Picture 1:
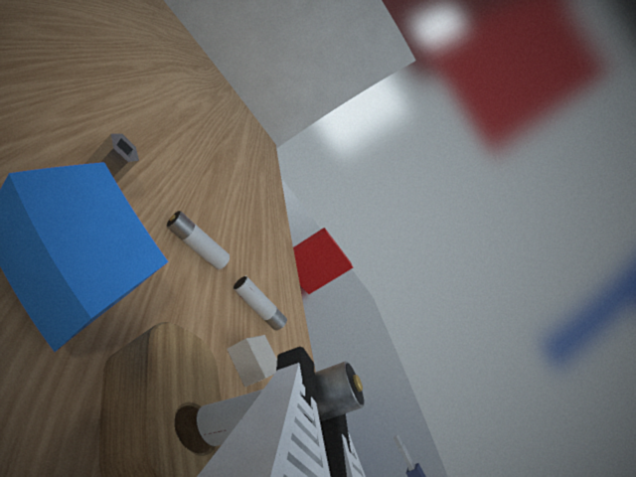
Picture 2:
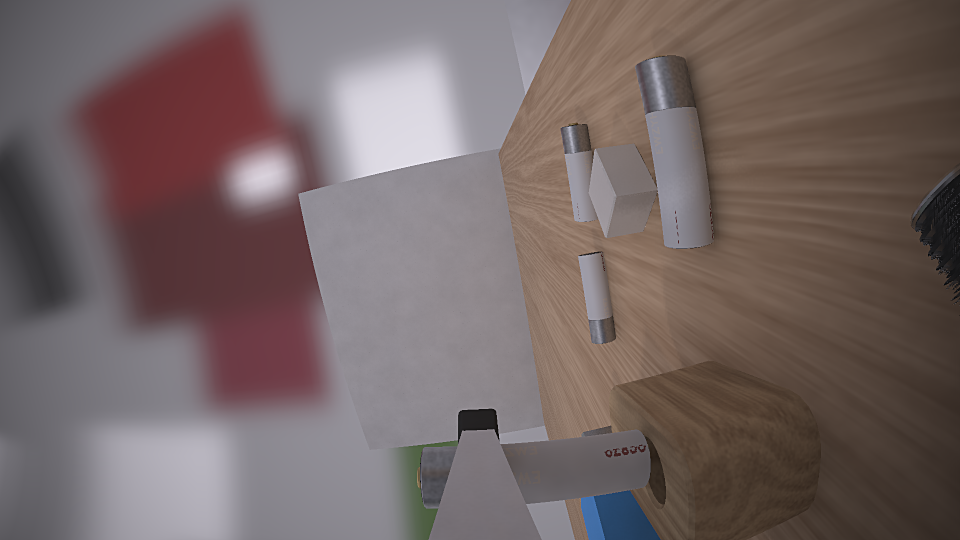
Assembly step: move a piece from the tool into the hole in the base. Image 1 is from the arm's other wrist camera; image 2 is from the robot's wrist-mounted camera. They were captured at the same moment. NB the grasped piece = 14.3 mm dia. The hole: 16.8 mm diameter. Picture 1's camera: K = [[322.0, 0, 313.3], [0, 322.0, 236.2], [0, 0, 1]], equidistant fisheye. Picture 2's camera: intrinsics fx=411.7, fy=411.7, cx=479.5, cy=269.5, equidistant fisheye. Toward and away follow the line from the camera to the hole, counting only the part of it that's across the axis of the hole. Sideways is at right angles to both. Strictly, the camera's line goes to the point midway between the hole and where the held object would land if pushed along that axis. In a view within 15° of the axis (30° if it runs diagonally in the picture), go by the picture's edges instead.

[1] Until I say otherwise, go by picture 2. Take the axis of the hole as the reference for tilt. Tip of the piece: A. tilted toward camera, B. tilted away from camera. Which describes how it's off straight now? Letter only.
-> B
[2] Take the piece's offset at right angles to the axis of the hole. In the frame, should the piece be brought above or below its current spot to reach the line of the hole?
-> Below
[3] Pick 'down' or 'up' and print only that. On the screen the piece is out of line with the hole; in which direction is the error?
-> up
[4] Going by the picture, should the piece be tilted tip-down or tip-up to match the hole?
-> tip-up
